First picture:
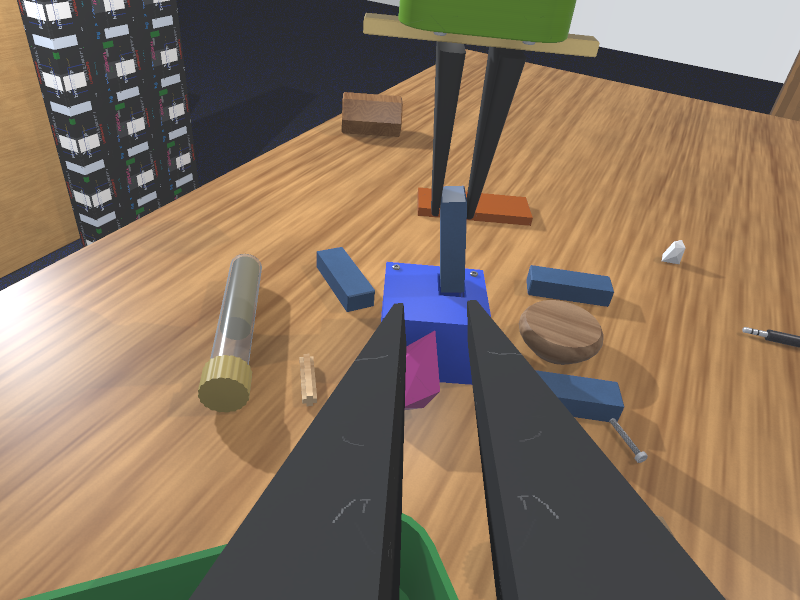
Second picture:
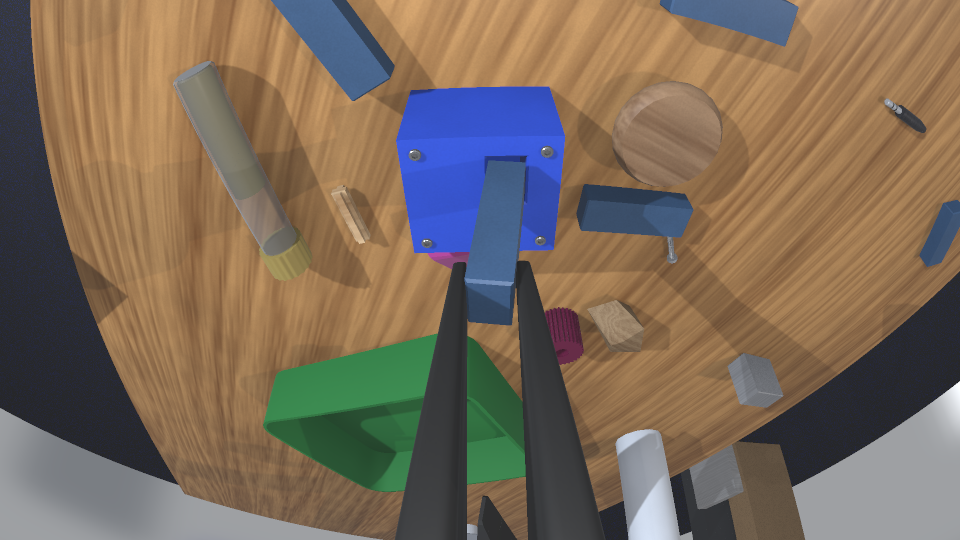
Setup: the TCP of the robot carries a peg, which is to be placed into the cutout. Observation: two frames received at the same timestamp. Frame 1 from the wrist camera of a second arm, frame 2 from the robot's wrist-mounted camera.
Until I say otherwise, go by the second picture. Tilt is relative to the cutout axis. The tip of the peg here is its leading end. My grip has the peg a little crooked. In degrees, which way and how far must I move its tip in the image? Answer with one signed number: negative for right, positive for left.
8°
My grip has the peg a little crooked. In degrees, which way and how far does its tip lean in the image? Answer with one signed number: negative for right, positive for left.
-8°
